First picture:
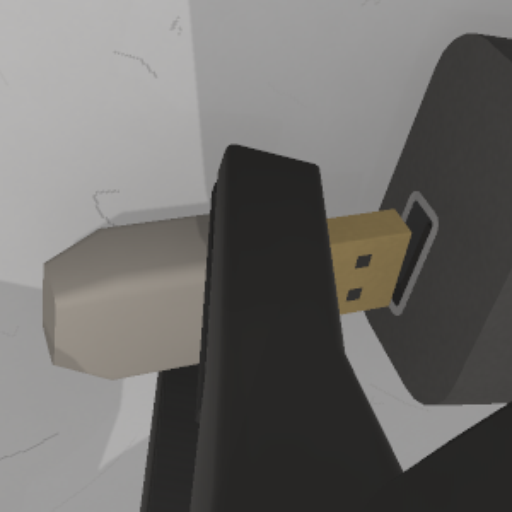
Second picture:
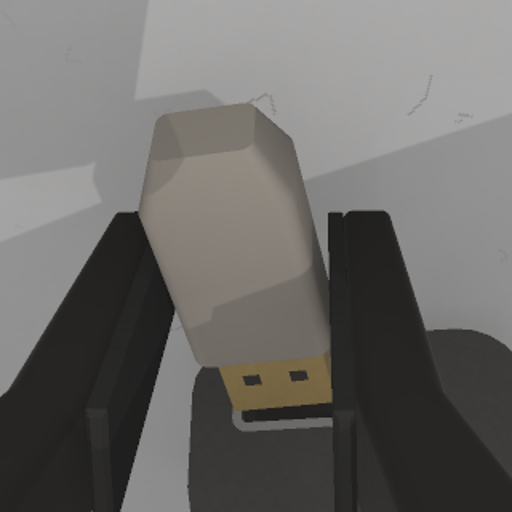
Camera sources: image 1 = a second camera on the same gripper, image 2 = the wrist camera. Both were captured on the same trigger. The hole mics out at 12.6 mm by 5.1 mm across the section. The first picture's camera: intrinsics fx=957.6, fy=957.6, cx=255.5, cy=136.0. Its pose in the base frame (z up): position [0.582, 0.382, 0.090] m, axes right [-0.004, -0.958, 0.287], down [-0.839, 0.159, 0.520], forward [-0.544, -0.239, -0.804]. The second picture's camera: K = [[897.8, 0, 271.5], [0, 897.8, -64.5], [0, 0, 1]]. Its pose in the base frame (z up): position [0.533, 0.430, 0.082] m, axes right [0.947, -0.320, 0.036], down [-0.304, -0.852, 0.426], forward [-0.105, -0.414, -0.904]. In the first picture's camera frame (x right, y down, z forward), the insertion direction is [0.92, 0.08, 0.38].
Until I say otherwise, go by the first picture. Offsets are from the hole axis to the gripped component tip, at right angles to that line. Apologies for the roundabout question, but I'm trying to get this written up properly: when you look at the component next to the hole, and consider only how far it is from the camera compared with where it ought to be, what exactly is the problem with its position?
It's too far from the camera
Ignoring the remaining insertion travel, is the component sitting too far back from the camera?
Yes.
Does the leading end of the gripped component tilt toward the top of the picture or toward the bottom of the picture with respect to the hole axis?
Up
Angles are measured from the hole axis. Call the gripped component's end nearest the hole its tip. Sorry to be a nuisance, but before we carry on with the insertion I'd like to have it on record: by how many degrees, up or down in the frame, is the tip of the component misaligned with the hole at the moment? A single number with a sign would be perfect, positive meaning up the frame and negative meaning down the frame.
+10°
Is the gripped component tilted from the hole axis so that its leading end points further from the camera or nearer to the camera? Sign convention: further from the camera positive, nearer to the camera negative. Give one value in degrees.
-2
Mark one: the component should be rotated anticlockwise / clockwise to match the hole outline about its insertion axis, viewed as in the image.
anticlockwise
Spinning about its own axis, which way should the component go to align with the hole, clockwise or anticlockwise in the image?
It should go anticlockwise.
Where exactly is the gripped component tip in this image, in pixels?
x=392, y=257
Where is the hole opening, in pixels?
x=406, y=253
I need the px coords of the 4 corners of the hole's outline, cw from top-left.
x=415, y=198, x=434, y=223, x=397, y=308, x=380, y=281
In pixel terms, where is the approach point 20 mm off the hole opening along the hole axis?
x=251, y=247
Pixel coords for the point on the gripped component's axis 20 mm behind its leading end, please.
x=236, y=283
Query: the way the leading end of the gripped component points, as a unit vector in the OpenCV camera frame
[0.93, -0.10, 0.37]
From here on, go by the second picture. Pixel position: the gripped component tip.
x=285, y=389
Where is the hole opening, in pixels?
x=295, y=399
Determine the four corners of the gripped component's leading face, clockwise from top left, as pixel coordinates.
x=236, y=376, x=335, y=366, x=337, y=403, x=234, y=412
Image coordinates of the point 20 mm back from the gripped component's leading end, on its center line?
x=249, y=276
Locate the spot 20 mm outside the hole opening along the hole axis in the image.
x=289, y=272
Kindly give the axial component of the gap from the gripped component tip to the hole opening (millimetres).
1.2 mm
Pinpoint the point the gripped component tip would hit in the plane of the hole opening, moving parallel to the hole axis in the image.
x=285, y=396
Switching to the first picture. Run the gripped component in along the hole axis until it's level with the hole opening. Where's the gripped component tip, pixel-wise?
x=401, y=258
